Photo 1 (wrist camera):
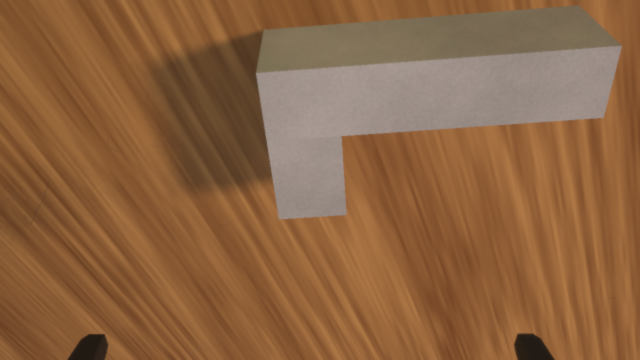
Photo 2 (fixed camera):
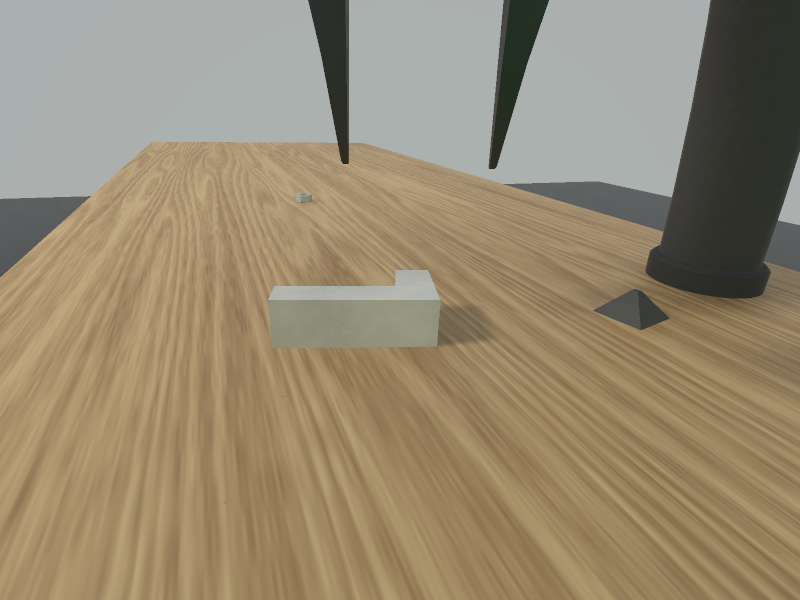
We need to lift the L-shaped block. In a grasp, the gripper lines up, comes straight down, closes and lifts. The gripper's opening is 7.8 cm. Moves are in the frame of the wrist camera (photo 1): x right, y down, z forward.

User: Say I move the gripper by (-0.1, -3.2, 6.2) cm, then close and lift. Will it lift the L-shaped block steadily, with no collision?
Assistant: No.

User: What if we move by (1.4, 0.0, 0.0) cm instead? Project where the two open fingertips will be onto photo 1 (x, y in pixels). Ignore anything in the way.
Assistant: (178, 339) and (587, 339)

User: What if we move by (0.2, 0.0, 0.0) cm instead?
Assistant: (118, 339) and (527, 339)

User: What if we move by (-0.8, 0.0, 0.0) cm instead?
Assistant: (62, 339) and (472, 339)

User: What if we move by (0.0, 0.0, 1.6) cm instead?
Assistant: (134, 319) and (490, 318)

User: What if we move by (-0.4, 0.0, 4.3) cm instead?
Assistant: (151, 294) and (445, 294)

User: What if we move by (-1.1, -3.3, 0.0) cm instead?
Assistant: (51, 167) and (460, 168)
